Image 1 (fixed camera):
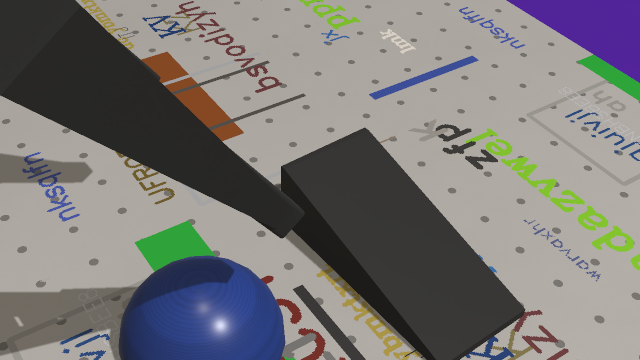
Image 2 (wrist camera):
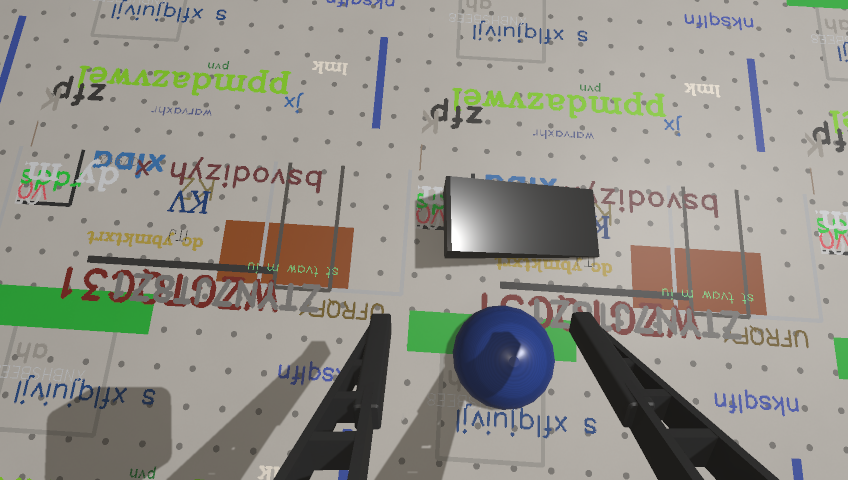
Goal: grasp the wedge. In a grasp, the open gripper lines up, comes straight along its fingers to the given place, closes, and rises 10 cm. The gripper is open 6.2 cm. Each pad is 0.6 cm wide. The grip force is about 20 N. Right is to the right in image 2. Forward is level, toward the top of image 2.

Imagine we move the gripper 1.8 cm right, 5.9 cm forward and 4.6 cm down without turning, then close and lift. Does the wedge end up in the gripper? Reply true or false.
false

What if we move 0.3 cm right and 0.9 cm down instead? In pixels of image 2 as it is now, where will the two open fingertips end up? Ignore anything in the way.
[401, 322] and [569, 321]

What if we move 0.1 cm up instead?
[391, 323] and [570, 321]

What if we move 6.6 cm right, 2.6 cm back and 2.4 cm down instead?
[563, 388] and [718, 387]
